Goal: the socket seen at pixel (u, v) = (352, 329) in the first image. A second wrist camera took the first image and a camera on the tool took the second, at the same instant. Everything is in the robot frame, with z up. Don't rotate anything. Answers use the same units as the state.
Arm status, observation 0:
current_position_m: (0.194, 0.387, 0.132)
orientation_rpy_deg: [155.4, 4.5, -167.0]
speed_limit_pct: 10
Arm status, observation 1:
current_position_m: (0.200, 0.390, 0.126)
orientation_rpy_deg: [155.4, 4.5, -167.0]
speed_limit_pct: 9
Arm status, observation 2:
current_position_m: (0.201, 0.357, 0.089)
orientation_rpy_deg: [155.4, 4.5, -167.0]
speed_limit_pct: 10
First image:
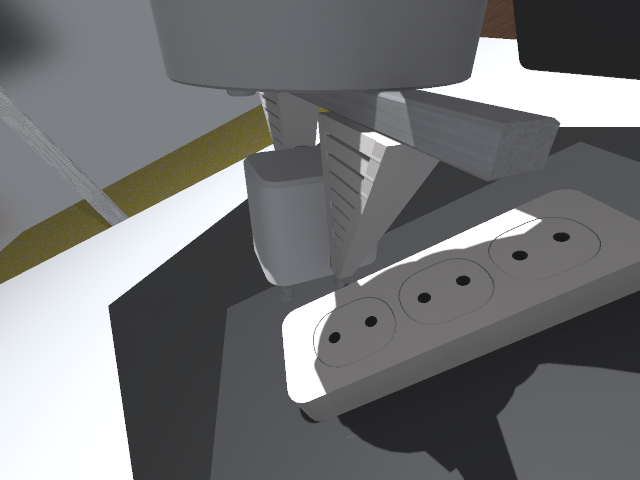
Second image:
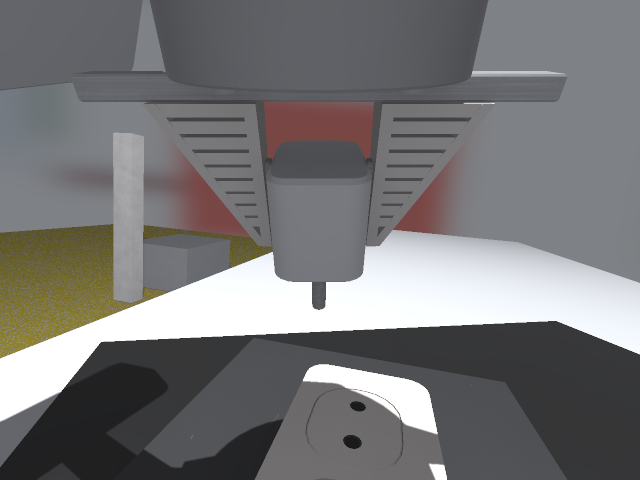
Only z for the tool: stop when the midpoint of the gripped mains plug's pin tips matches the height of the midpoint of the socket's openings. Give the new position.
(0.201, 0.357, 0.041)
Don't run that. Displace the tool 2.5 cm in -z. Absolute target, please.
(0.201, 0.357, 0.064)
